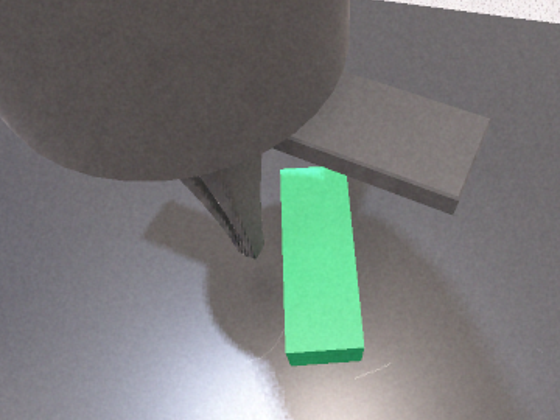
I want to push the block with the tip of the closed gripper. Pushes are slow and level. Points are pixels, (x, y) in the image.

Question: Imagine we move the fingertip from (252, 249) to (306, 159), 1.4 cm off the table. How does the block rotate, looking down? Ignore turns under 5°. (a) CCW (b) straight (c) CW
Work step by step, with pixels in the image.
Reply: In the image, it goes mostly up.
The center of mass is at (319, 261). Projected to the push's height, it's at (318, 256).
The push's line passes left of the center of mass.
Pushing up, left of the center of mass, turns it clockwise.
Answer: c
